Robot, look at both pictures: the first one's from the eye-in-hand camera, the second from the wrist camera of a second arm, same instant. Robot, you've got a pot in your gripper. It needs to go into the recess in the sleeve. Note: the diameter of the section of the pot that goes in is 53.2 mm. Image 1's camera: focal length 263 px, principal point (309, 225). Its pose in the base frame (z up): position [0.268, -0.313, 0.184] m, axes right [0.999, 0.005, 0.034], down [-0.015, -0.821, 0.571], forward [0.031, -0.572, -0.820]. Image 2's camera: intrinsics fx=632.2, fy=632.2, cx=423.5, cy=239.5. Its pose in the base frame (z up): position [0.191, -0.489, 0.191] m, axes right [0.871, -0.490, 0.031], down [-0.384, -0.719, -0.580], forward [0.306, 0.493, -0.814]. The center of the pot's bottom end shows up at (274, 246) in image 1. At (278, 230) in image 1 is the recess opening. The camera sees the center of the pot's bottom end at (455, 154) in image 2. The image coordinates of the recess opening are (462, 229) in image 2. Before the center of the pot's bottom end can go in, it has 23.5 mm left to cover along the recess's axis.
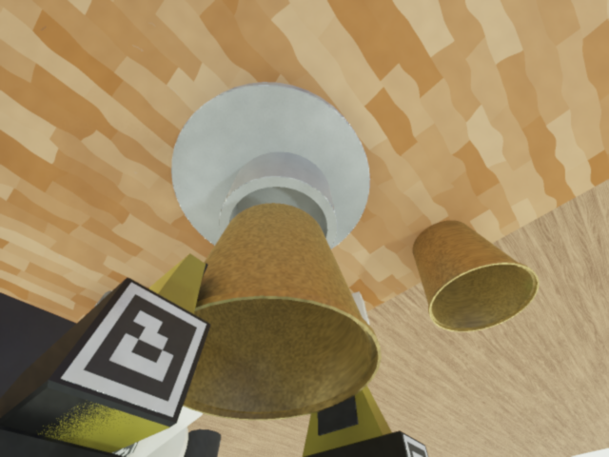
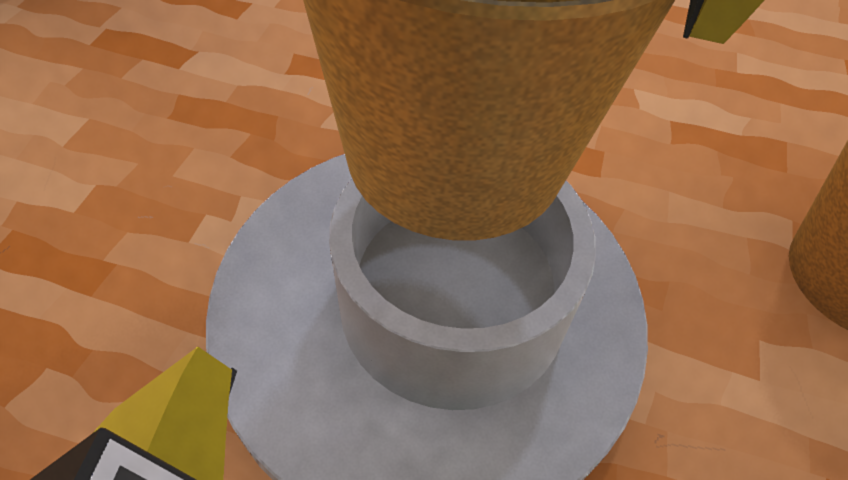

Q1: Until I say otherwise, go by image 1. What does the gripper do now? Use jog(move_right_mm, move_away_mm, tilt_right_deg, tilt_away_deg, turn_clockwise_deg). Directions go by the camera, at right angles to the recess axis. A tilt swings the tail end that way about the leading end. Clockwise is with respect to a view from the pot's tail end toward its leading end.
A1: jog(1.2, 6.5, -2, 1, 0)
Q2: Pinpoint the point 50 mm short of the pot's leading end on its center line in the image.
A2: (269, 331)
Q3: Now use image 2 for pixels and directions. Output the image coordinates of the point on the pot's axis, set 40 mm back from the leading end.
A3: (476, 9)
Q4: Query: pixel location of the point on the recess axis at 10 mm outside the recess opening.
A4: (465, 206)
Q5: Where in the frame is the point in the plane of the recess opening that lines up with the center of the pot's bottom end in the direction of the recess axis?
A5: (449, 212)
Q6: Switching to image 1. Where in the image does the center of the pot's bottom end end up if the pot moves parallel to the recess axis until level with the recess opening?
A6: (277, 222)
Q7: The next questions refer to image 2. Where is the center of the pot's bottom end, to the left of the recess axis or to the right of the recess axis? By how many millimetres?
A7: left, 4.1 mm
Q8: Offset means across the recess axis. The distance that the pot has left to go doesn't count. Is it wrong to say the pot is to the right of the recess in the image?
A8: Yes
